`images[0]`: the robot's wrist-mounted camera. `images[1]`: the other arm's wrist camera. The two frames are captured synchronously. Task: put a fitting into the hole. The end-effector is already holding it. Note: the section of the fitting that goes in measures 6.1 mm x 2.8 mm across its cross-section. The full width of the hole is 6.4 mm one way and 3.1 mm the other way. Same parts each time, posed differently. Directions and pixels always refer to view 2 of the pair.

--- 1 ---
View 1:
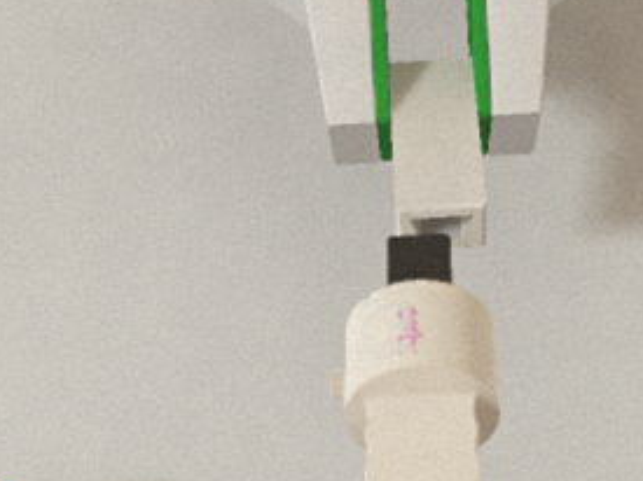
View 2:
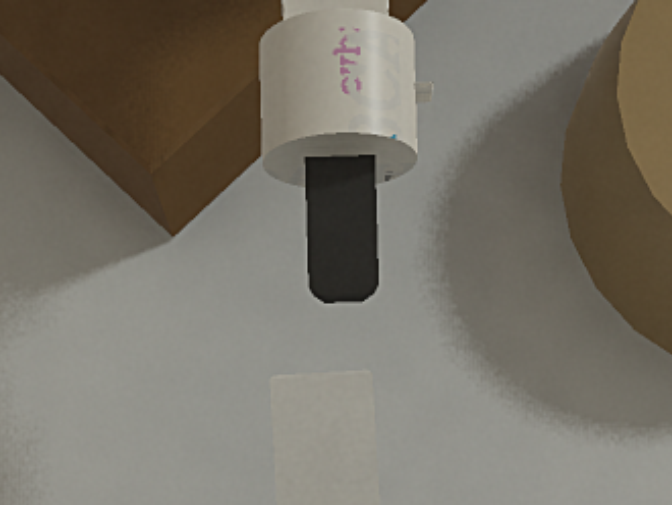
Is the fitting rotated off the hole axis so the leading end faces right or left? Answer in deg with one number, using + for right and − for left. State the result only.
-2

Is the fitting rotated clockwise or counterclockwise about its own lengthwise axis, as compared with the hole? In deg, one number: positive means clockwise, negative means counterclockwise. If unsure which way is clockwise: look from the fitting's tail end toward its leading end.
0

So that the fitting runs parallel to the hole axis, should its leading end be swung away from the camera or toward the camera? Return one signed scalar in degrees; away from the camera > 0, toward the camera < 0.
-1

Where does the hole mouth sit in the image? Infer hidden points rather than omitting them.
(321, 378)

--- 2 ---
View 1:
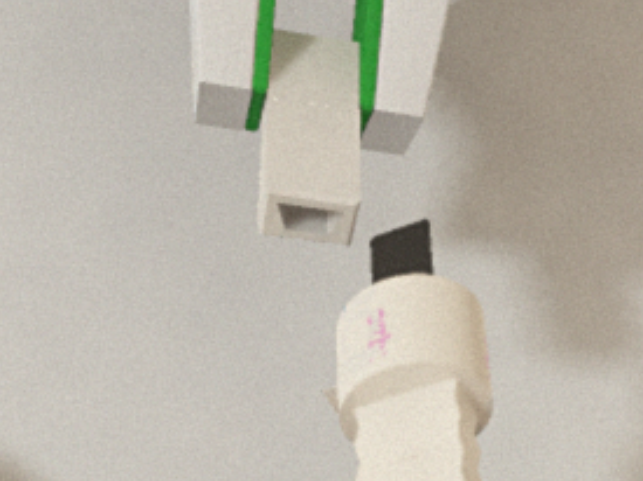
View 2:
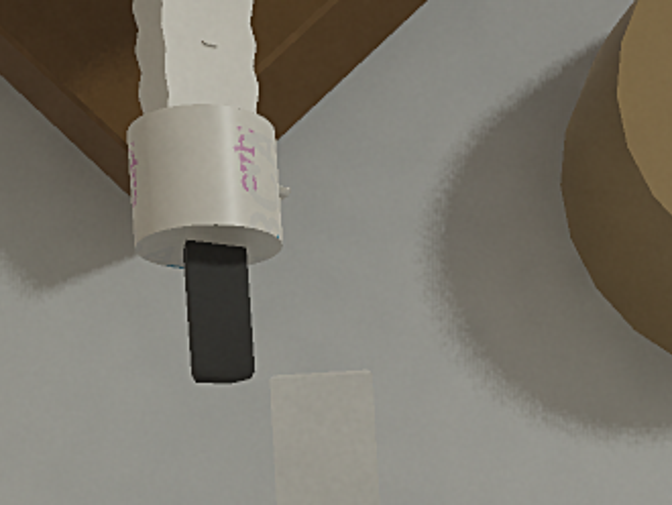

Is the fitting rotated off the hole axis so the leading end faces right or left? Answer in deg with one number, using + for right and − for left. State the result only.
+1

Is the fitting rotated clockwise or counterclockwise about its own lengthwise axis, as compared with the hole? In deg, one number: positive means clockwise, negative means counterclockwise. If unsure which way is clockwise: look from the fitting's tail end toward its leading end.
-34

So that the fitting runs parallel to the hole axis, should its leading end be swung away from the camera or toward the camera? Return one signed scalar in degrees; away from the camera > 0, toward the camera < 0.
-1

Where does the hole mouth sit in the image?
(321, 378)

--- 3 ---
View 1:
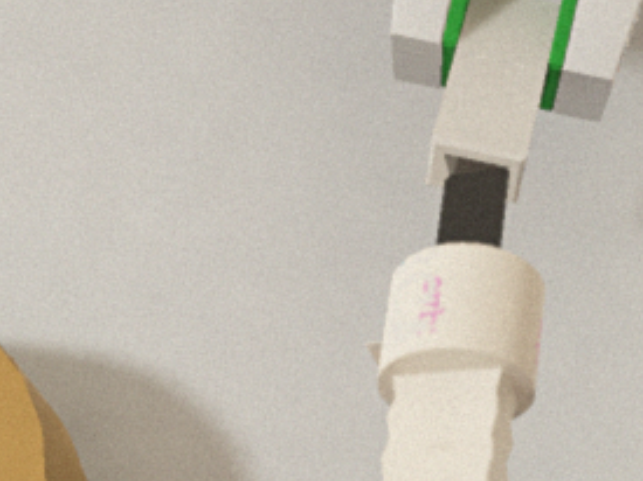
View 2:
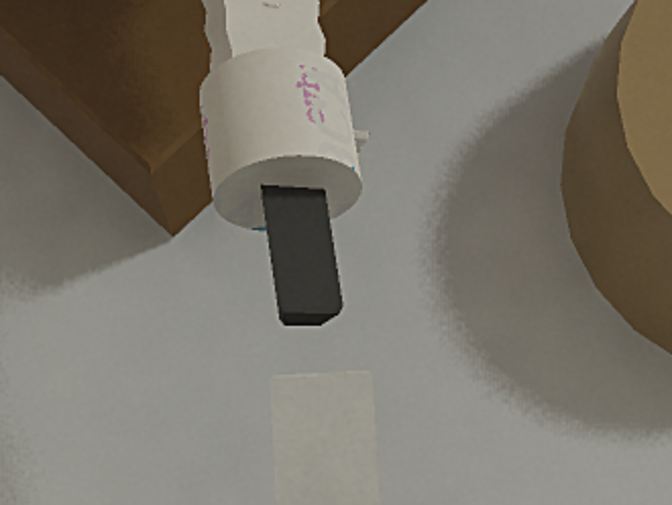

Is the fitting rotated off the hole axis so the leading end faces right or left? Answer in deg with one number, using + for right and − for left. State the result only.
+5

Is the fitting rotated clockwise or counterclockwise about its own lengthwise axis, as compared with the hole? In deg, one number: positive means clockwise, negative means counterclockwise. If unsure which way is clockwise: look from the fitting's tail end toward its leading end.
-22

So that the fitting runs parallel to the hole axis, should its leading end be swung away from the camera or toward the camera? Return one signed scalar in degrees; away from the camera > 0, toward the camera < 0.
+9

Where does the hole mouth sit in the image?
(321, 378)

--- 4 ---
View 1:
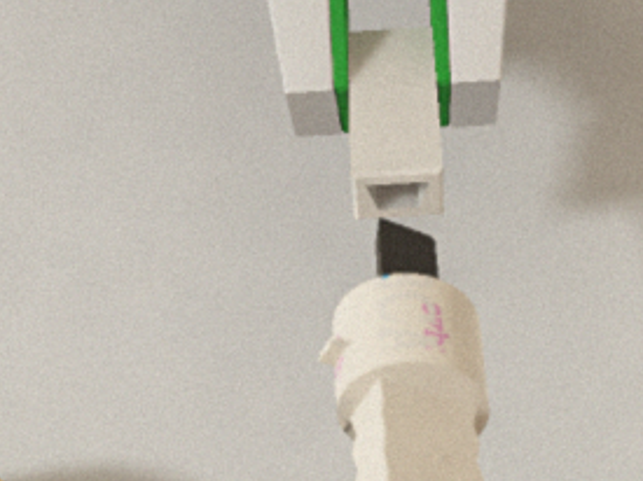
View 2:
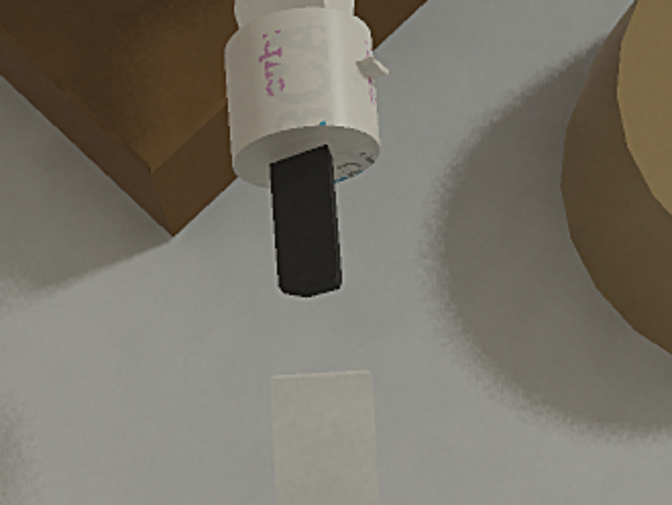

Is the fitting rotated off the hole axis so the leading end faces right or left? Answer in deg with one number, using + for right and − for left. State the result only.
+1

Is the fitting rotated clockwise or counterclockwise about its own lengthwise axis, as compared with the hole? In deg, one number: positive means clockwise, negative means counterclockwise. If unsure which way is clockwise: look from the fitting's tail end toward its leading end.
+30

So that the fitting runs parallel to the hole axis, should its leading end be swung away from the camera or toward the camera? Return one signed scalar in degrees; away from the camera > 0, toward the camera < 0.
+2

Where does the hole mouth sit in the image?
(321, 378)

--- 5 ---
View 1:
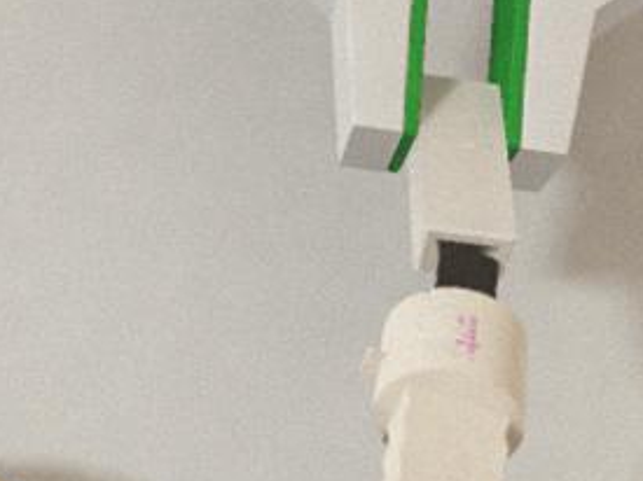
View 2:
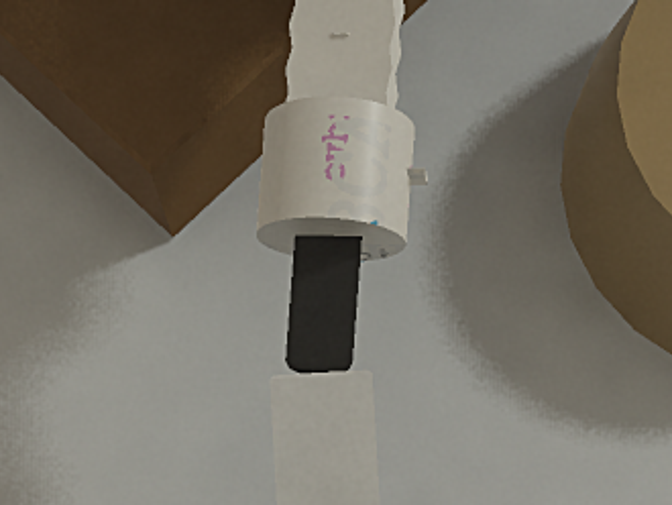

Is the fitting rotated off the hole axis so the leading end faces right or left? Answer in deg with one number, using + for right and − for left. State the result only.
-8

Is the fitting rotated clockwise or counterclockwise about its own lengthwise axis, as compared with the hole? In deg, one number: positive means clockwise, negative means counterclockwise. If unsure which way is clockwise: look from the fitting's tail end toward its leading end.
+9

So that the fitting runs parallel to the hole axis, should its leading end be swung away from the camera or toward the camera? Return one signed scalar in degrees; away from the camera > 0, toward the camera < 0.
-1

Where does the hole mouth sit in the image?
(321, 378)

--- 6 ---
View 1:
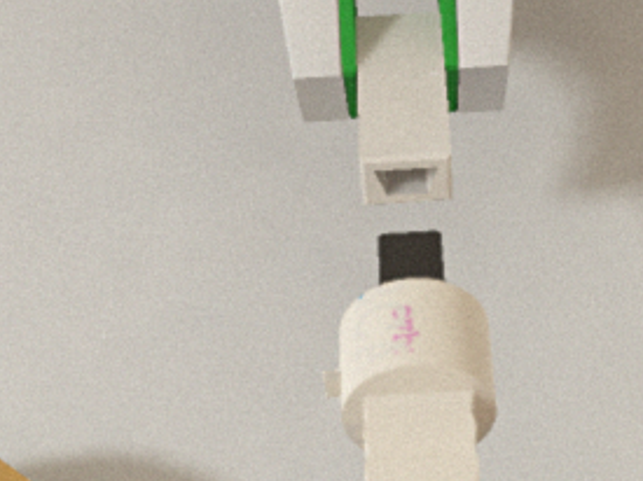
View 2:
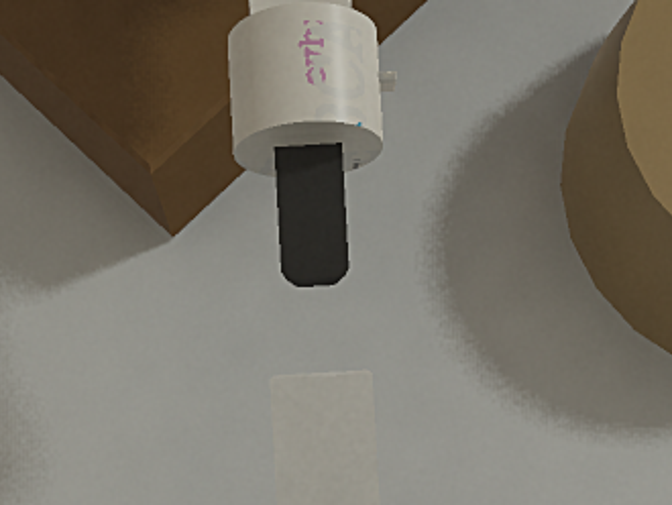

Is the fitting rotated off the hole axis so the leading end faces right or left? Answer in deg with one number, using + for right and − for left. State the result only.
0

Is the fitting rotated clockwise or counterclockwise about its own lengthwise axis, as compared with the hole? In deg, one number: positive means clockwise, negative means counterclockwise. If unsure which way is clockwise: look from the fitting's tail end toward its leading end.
0

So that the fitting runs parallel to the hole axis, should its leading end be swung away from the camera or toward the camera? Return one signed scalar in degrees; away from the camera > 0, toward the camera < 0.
0

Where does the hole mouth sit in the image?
(321, 378)
